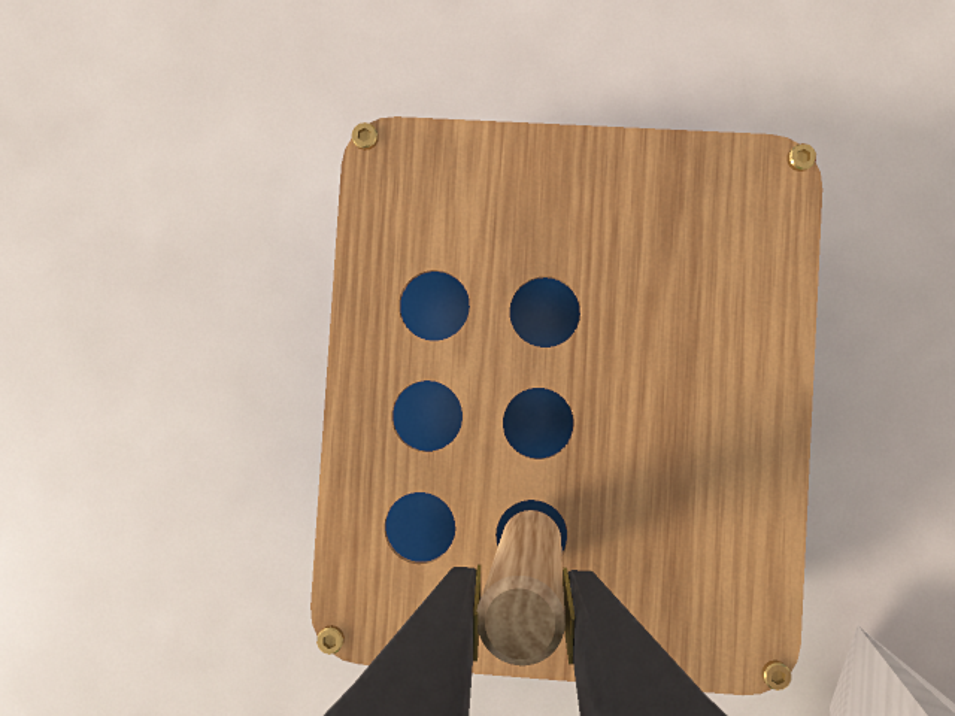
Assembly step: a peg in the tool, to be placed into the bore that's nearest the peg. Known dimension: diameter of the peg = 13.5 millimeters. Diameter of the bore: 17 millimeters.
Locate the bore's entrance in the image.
[531, 536]

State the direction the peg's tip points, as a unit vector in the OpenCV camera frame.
[0.11, 0.04, 0.99]

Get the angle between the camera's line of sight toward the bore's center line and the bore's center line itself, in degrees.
13

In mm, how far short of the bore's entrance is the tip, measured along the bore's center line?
Unclear from nearly end-on: about 0 to 8 mm. A side view would settle it.

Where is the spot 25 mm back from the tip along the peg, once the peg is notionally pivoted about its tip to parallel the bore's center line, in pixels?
[536, 567]

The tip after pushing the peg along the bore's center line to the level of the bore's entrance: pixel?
[531, 536]

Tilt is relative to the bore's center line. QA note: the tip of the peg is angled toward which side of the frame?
Right

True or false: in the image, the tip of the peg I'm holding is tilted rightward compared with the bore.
True

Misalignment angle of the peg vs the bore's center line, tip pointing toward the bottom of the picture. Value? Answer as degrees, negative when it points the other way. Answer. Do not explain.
0
